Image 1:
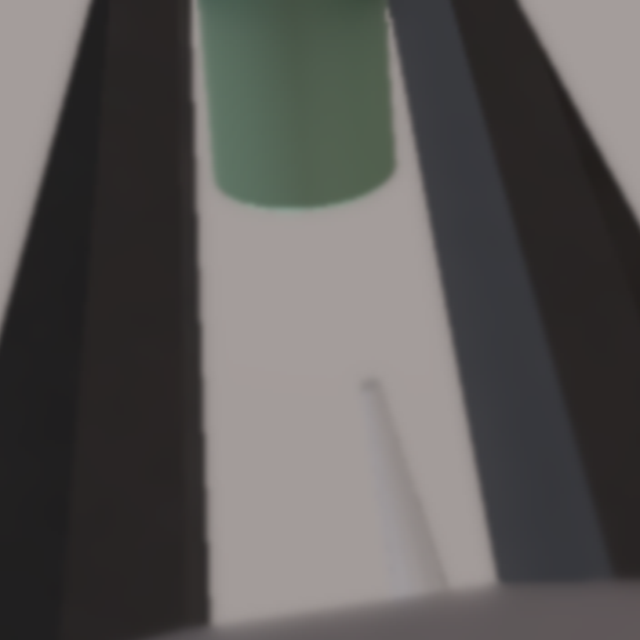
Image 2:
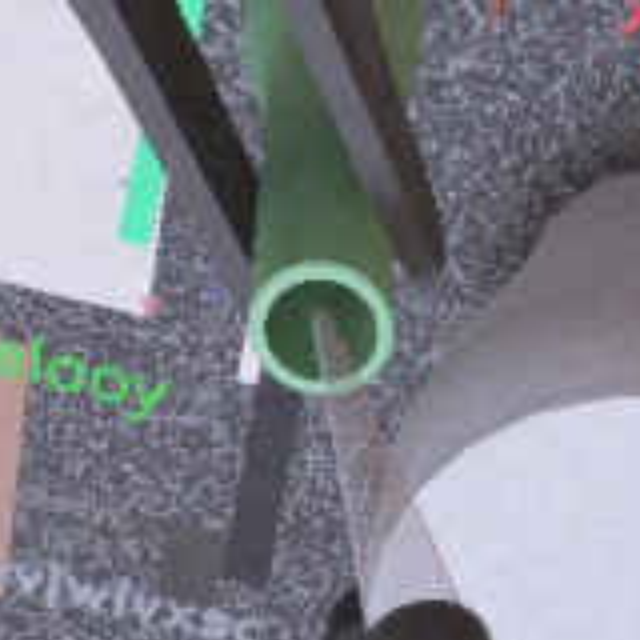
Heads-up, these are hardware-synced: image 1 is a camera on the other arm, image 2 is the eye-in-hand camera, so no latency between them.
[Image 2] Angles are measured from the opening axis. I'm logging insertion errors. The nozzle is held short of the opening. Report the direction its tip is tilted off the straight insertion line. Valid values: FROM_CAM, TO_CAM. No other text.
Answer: TO_CAM
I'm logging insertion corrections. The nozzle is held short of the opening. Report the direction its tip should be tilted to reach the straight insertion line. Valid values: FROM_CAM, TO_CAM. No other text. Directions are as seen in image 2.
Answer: FROM_CAM
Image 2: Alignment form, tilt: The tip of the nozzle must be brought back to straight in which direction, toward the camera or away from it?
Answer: The tip must be brought back 4° away from the camera.
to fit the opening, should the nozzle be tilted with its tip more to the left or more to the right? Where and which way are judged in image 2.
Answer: right
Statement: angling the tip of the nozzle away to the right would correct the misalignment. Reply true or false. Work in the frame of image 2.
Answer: true
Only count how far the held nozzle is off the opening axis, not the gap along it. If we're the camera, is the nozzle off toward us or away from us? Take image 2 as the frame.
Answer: toward us
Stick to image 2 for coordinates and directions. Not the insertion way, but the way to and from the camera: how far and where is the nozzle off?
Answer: 8.8 mm too close to the camera
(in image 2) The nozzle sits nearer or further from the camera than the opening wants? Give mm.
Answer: Nearer, 8.8 mm.
